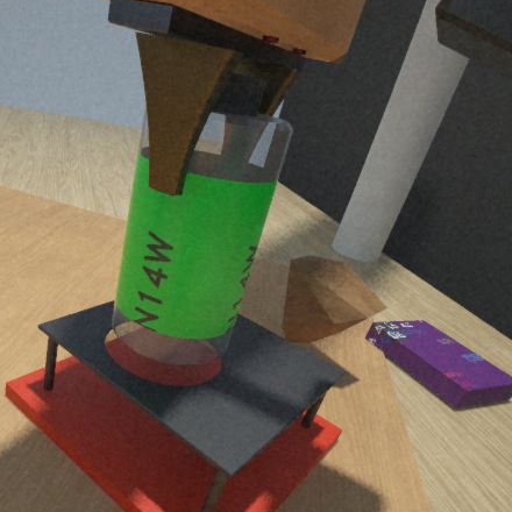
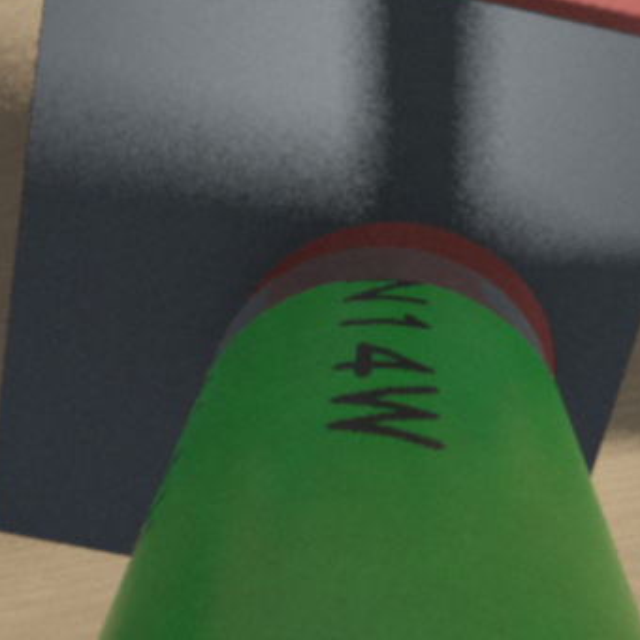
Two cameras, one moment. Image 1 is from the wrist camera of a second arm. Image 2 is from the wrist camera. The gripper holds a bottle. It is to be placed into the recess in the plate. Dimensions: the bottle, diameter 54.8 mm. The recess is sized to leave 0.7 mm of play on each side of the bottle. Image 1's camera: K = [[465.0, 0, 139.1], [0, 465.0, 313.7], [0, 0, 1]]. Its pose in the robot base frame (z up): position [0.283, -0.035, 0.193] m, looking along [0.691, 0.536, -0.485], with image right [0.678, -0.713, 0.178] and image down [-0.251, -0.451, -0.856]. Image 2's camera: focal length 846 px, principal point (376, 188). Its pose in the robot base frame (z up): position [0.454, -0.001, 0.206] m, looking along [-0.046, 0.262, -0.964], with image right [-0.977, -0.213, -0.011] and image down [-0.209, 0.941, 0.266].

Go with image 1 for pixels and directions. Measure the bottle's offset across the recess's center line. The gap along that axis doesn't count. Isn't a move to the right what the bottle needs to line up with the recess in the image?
No

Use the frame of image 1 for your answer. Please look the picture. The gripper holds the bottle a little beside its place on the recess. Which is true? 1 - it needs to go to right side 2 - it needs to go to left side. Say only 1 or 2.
2

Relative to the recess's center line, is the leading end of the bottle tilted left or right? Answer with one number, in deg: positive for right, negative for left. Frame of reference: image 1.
1

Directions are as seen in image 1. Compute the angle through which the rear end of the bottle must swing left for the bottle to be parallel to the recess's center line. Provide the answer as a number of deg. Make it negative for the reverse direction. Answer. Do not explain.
-1

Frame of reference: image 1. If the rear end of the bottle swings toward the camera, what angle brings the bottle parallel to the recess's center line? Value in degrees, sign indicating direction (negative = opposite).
1

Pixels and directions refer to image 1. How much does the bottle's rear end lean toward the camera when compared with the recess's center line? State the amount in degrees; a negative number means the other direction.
-1

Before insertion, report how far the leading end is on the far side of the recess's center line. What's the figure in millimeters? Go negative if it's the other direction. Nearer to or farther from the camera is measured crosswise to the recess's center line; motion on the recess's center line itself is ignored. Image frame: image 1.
1.8

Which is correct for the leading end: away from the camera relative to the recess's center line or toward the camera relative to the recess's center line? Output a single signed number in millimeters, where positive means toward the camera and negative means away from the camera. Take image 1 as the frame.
-1.8
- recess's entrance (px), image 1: (164, 347)
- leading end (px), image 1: (169, 333)
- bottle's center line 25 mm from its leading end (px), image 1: (180, 285)
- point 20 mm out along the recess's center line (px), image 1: (173, 310)
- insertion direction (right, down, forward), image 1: [-0.18, 0.86, 0.48]
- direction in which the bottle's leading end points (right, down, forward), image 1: [-0.16, 0.87, 0.47]
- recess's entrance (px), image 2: (391, 379)
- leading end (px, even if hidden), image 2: (380, 400)
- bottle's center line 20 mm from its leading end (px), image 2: (378, 475)
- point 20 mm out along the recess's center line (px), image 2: (392, 444)
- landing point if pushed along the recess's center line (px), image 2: (380, 378)
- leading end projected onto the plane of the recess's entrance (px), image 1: (166, 345)

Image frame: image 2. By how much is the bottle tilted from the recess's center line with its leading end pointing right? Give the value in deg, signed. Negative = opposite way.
0

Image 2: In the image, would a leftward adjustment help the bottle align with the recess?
No

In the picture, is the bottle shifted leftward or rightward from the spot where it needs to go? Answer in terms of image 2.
It's shifted leftward.
